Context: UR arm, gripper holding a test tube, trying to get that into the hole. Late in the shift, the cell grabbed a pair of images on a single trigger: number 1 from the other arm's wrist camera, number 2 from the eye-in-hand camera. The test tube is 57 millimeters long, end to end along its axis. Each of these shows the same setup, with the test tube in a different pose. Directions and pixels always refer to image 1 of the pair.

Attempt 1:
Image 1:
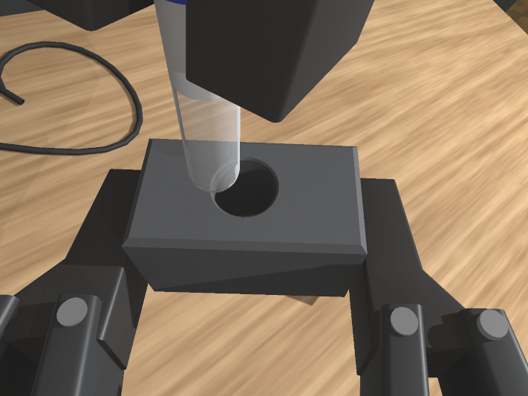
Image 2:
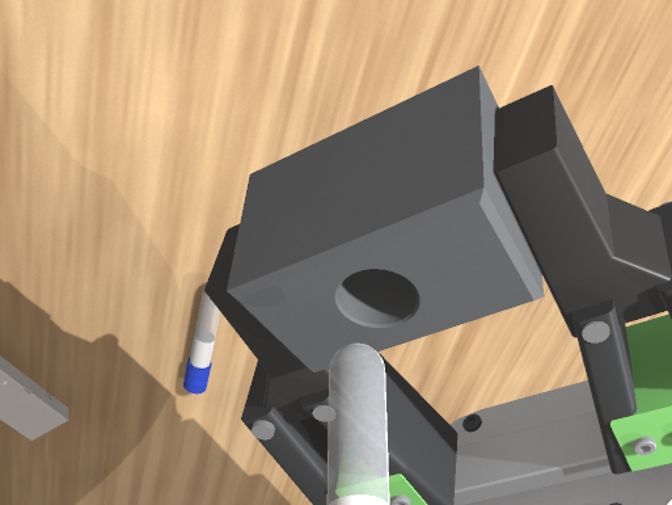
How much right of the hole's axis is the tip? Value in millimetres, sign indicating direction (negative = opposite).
-5
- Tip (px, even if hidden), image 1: (215, 178)
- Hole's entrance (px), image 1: (244, 186)
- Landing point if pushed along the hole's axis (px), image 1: (218, 196)

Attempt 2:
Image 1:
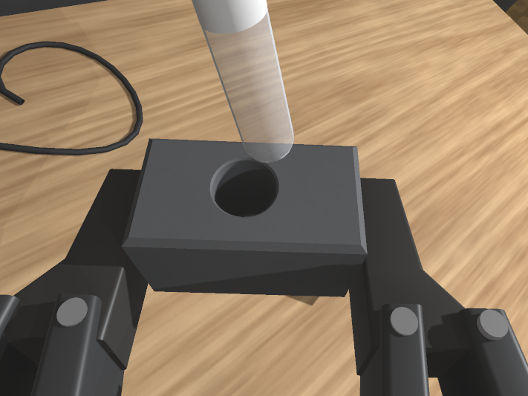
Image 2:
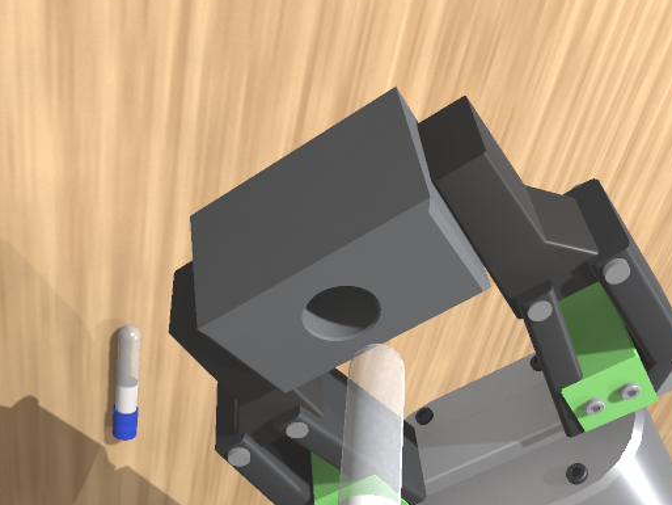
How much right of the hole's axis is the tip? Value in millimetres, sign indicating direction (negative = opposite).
5
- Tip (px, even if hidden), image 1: (272, 152)
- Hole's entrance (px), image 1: (244, 186)
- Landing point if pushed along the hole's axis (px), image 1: (271, 184)

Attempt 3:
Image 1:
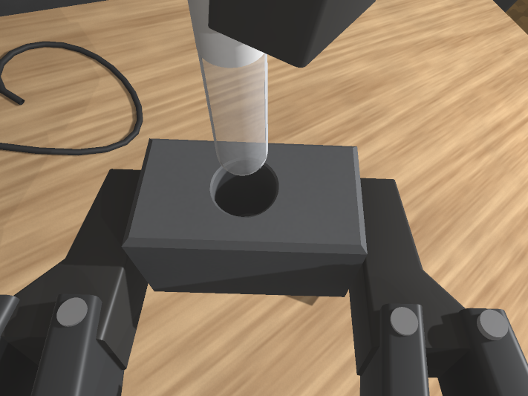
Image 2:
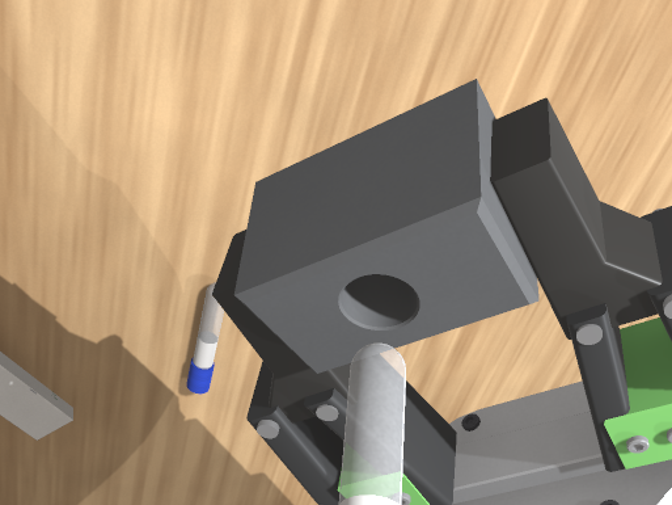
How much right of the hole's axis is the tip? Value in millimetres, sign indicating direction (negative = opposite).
0
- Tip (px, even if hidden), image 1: (243, 163)
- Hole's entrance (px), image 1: (244, 186)
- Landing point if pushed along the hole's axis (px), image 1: (245, 188)

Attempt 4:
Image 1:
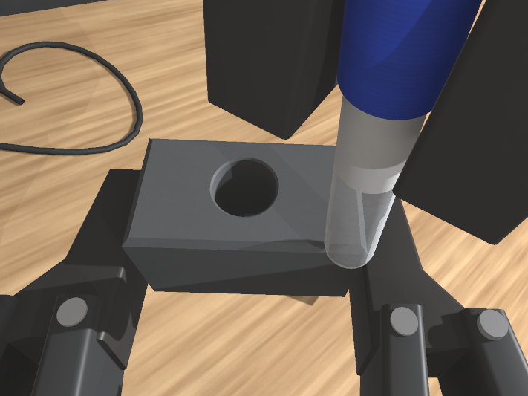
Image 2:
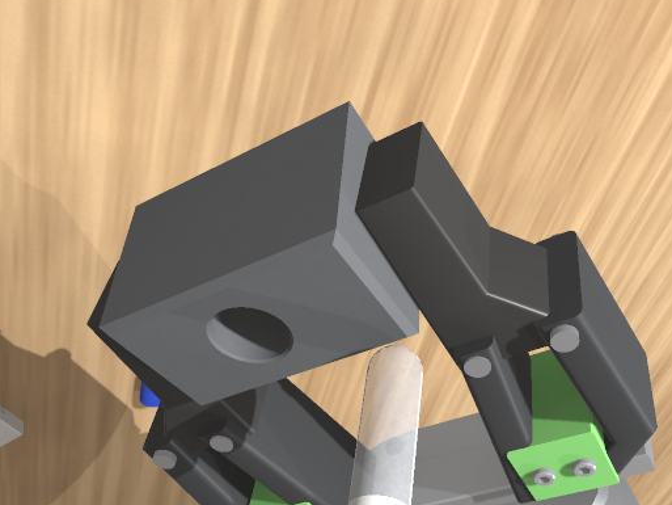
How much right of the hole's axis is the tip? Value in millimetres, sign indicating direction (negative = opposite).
20
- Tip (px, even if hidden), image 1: (347, 251)
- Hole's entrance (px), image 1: (244, 186)
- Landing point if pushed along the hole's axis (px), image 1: (346, 253)
